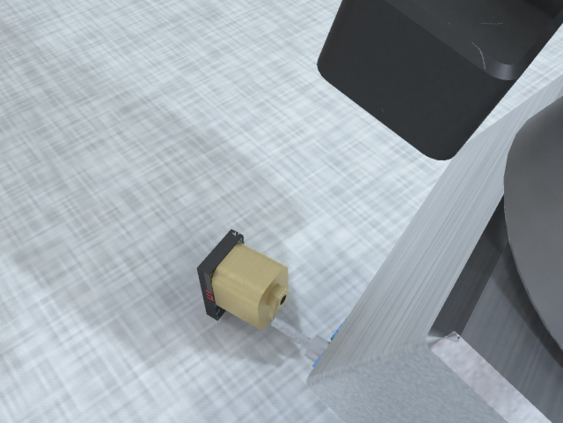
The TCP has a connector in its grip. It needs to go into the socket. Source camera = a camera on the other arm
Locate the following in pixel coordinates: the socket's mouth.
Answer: [283, 299]
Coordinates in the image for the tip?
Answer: [272, 320]
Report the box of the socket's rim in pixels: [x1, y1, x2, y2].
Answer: [280, 294, 286, 304]
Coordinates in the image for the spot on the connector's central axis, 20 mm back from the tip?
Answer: [316, 348]
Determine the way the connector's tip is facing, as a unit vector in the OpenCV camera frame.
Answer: [-0.82, -0.47, 0.33]
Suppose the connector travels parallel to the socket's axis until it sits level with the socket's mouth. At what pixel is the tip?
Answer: [269, 318]
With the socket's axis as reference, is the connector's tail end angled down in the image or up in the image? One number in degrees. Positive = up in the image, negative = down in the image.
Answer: -3
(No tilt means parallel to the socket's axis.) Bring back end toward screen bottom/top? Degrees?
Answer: Toward screen top, 3°
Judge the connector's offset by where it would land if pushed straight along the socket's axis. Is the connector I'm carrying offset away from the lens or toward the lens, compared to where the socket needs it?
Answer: It's offset toward the lens.
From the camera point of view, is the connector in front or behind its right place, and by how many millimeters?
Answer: In front, 4 mm
